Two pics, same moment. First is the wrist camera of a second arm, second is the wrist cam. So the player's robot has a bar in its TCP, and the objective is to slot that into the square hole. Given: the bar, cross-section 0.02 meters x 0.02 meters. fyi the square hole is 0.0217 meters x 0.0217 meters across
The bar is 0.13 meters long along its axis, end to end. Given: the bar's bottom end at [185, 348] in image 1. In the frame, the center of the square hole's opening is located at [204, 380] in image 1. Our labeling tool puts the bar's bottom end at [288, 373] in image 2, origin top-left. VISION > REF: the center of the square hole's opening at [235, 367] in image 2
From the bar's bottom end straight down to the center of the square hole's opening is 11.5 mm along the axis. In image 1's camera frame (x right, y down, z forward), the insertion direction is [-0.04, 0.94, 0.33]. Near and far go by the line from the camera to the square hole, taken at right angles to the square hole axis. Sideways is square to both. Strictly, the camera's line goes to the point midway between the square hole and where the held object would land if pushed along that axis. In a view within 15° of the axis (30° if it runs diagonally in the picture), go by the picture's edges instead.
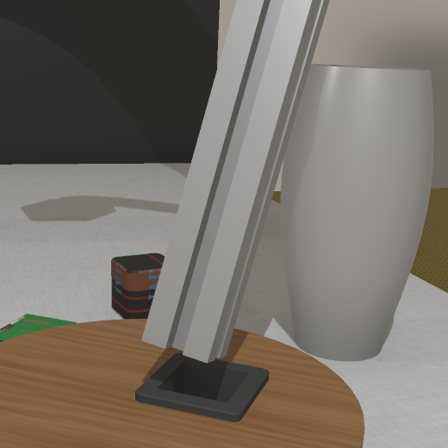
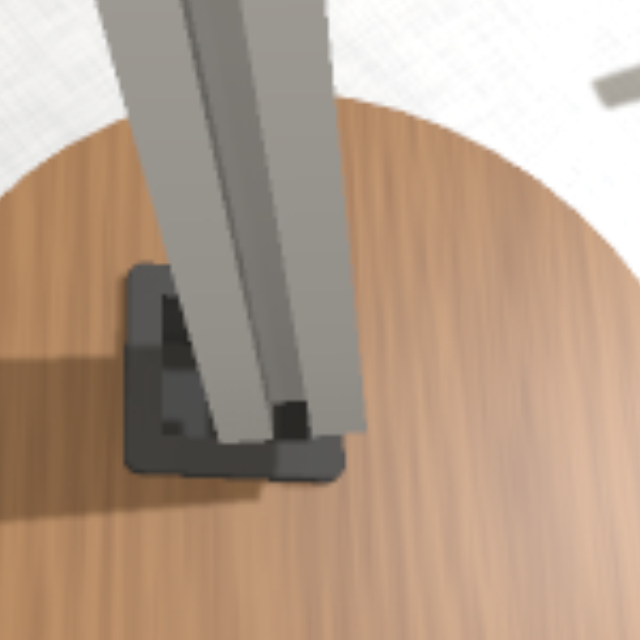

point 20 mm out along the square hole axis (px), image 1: [207, 317]
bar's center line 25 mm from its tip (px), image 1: [208, 265]
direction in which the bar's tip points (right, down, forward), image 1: [-0.28, 0.96, 0.09]
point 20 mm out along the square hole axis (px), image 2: [263, 318]
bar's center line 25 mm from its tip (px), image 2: [272, 281]
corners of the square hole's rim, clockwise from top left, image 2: [162, 295], [305, 304], [309, 442], [161, 434]
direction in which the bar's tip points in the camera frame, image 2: [0.16, 0.53, 0.83]
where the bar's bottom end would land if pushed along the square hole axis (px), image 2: [271, 399]
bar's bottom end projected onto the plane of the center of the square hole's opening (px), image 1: [184, 384]

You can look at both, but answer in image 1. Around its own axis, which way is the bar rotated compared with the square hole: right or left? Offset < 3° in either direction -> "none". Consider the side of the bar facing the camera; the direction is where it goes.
none

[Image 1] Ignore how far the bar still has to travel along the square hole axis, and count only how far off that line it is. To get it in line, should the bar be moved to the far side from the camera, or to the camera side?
To the far side from the camera, 3.4 mm.

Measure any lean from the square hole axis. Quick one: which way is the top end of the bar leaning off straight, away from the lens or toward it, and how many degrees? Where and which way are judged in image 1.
Away from the lens, 13.4°

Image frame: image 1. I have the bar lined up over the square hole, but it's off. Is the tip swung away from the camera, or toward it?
Toward the camera.

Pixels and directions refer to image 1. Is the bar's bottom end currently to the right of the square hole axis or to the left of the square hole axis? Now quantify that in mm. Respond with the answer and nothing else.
6.1 mm left

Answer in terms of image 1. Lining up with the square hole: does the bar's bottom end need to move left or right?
right

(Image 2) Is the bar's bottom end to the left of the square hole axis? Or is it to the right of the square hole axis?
right
